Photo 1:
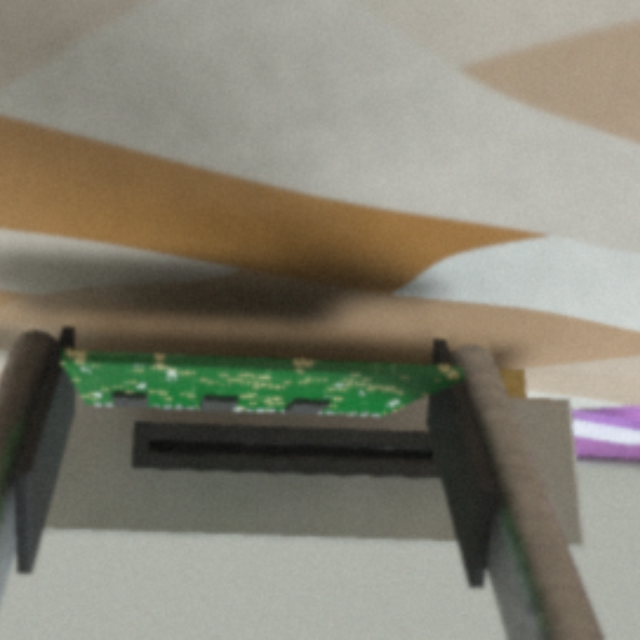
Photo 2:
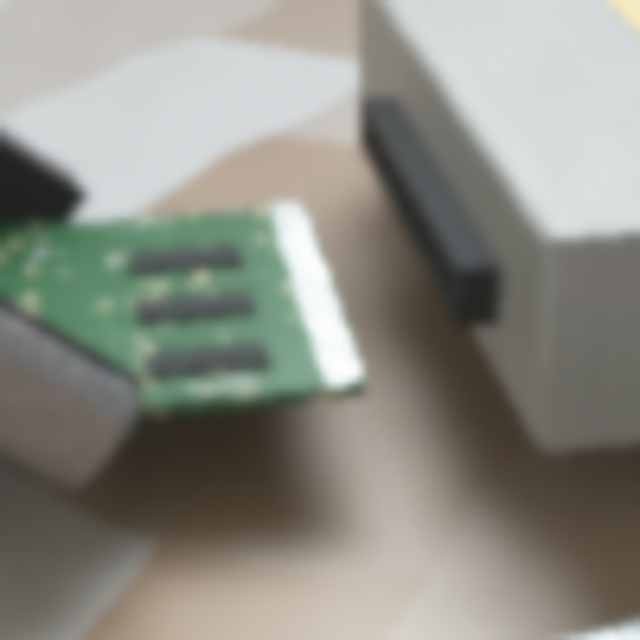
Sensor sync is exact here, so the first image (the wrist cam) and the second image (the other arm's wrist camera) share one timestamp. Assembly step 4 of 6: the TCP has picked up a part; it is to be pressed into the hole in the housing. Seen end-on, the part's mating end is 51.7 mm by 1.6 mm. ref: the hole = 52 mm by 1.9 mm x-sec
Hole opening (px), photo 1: (291, 449)
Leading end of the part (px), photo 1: (235, 405)
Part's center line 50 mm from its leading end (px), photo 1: (262, 368)
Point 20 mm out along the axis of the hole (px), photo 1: (302, 444)
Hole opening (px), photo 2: (404, 203)
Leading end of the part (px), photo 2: (330, 291)
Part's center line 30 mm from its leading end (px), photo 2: (86, 312)
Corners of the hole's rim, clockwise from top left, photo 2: (364, 124), (452, 280), (452, 295), (364, 137)
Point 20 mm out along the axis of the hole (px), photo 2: (249, 215)
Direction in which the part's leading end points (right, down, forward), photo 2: [0.99, -0.08, 0.13]
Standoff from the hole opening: 11.7 mm
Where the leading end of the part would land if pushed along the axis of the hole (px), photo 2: (423, 283)
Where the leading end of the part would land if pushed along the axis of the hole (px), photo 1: (233, 410)
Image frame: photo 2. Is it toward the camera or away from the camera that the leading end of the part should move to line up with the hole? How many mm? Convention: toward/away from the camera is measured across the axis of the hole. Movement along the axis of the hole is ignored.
Away, 7.2 mm
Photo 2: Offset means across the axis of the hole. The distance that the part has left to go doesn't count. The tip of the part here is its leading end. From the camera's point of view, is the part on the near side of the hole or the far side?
The near side.
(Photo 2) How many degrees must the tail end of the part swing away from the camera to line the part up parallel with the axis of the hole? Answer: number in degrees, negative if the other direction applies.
-2
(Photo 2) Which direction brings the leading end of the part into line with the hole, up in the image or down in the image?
Up
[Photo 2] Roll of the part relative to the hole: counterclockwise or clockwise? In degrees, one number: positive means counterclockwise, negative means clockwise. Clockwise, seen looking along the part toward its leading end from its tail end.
0
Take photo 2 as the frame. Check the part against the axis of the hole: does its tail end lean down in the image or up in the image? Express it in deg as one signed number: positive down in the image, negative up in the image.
0
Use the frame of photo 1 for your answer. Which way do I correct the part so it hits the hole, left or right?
right
